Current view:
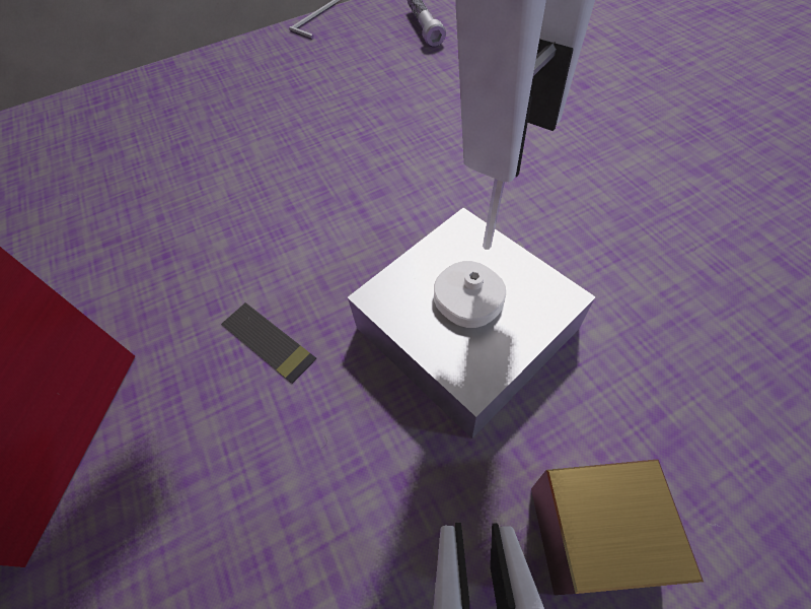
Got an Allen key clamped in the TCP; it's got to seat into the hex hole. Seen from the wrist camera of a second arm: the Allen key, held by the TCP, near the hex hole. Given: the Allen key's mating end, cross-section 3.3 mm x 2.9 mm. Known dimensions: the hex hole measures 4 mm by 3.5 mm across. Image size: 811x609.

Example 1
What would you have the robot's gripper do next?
Swing the Allen key's rear end 2° left and 3° to the near side, pivoting on its tip. Turn it 11° clockwise, as seen from its rear end. Move the Allen key 3.3 mm left and 4.9 mm to the near side. Then guide it straight in.
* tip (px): (486, 247)
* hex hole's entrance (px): (474, 275)
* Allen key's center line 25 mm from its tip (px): (496, 193)
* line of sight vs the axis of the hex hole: 37°
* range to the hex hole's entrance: 17.8 cm
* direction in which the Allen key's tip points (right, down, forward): [0.01, 0.58, 0.82]
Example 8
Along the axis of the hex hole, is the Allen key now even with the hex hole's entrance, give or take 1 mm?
no
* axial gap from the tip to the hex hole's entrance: 11.7 mm
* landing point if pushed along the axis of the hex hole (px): (484, 266)
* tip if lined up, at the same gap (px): (476, 256)
